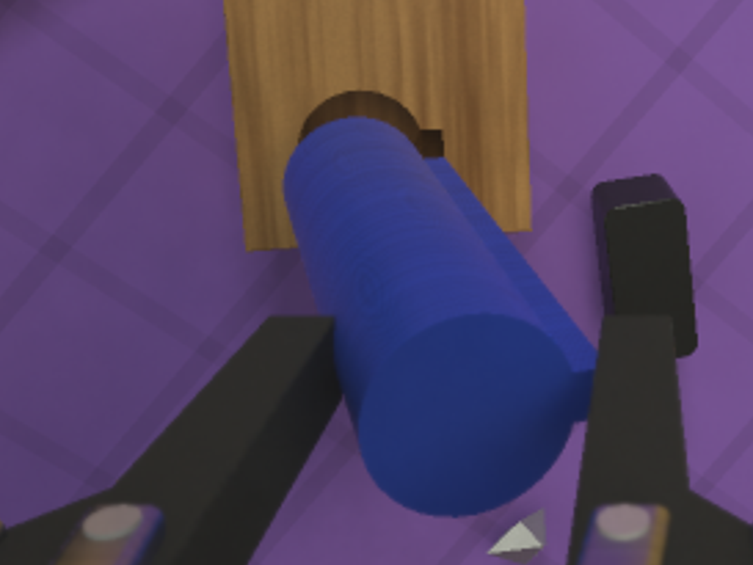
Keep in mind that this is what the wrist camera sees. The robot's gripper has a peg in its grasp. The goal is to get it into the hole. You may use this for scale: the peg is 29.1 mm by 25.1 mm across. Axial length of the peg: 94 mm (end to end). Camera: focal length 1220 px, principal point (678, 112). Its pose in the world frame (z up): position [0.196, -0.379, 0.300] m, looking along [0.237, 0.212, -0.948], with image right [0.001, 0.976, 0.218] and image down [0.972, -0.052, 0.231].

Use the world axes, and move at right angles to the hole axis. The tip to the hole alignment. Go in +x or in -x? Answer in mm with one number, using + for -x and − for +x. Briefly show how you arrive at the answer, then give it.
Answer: Move right ≈ 0.0 mm, along [0.00, 1.00, 0.00]
Move down in the image ≈ 3.1 mm, along [1.00, 0.00, 0.00]
x: 0.0 × 0.0 + 3.1 × 1.0 = 3.1 mm
Answer: -3.1
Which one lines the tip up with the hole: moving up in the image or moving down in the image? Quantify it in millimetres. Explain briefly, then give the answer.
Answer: Tip at (354, 183), hole at (361, 150)
Gap along the axis ≈ 35.1 mm
Pushed straight in, it lands at (360, 135)
Its miss has a component of 14.5 px up in the image
Scale that way ≈ 4.61 px/mm
Offset = 14.5 / 4.61 = 3.1 mm
Answer: 3.1 mm down
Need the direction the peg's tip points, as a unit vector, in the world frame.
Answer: [-0.01, -0.17, -0.99]
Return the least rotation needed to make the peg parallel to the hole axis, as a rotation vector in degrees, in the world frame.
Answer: [10, -1, 0]
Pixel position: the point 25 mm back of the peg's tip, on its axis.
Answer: (376, 226)
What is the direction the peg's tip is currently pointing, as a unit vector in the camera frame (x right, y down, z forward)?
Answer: [-0.38, -0.23, 0.90]
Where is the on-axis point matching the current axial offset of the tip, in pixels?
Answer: (356, 200)
